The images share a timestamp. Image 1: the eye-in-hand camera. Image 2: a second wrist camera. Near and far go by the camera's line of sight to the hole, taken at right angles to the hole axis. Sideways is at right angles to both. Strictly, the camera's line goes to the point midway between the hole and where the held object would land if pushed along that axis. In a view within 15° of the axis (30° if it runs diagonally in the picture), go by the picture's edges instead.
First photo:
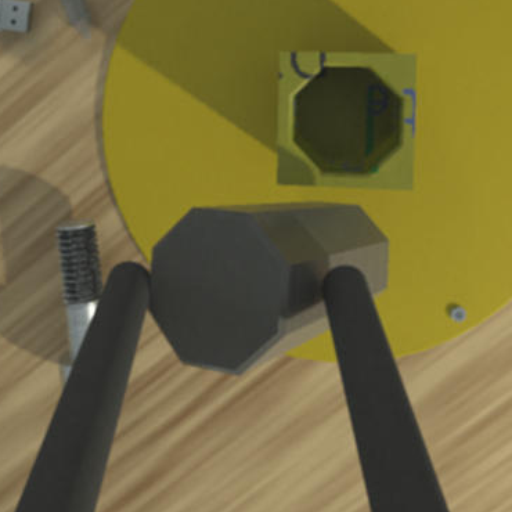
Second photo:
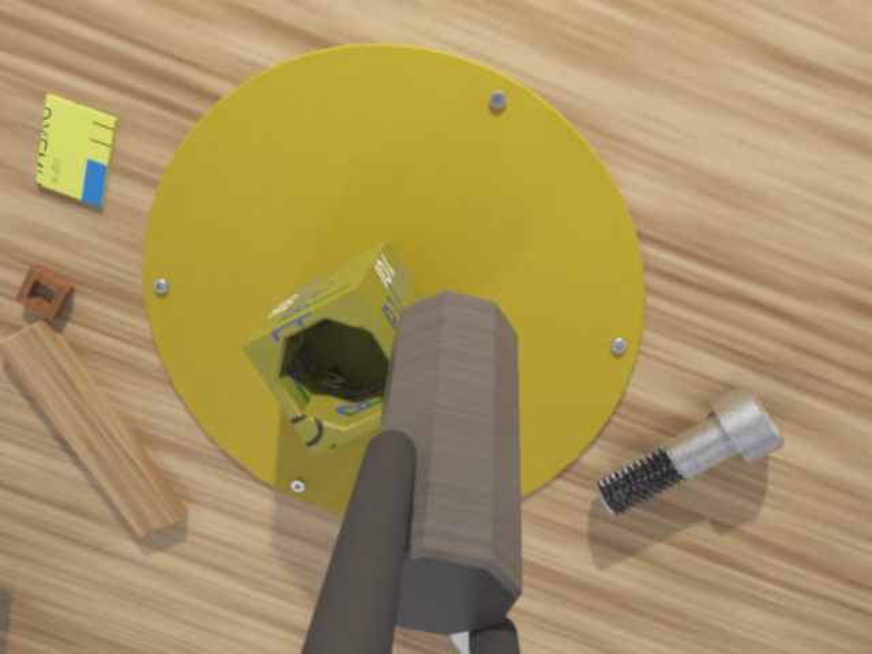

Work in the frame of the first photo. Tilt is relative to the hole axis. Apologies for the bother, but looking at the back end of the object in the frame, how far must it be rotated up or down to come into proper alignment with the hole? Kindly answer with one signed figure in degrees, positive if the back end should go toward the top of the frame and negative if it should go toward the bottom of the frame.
-9°

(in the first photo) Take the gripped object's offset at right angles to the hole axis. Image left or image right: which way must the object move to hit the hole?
Image right

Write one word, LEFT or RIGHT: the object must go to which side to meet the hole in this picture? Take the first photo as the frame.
RIGHT

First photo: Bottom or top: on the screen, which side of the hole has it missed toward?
bottom

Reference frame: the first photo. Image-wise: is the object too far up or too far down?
Too far down

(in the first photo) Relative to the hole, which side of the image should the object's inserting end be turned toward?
Left

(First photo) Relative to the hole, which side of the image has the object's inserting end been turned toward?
Right
